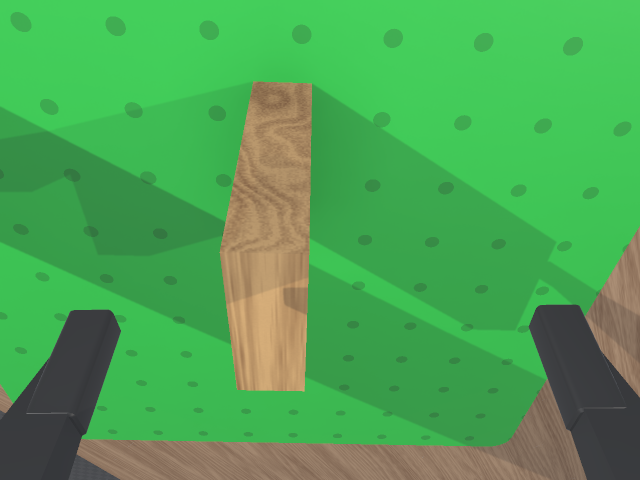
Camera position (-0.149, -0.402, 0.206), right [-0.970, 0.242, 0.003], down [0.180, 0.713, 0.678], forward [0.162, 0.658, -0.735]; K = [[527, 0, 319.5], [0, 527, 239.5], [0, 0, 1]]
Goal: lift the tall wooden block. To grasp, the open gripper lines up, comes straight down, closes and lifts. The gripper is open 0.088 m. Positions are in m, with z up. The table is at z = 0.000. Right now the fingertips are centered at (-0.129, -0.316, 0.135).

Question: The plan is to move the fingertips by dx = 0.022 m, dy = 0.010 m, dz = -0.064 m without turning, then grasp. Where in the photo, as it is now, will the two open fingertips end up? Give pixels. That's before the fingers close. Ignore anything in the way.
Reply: (127, 191) and (401, 188)

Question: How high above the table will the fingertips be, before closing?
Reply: 0.071 m

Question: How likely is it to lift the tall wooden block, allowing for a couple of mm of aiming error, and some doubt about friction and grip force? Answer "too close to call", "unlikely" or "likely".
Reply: likely

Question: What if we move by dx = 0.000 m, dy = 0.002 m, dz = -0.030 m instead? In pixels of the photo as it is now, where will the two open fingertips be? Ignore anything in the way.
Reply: (153, 231) and (496, 227)

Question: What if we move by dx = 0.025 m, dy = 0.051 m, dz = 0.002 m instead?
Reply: (125, 450) and (438, 447)

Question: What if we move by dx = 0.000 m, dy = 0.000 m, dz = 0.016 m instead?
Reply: (94, 386) and (556, 382)

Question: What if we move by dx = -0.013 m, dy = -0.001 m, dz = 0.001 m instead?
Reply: (168, 312) and (597, 307)

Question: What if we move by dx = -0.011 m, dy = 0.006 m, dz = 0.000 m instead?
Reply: (176, 330) and (582, 325)
